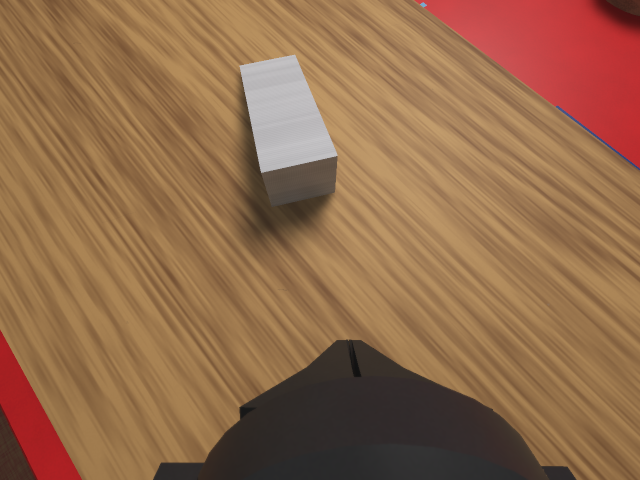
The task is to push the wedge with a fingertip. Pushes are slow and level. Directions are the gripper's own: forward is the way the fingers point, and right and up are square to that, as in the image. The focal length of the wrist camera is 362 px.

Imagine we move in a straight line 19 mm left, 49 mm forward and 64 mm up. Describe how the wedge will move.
It slides along with almost no turn.

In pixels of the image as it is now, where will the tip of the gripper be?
[304, 165]

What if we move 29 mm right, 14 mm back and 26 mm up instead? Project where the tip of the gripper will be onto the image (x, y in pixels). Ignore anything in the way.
[442, 306]

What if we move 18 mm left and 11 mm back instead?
[299, 368]

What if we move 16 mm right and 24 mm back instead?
[404, 394]

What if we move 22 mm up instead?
[350, 298]

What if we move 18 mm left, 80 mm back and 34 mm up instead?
[268, 479]

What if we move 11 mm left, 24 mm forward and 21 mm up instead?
[320, 273]
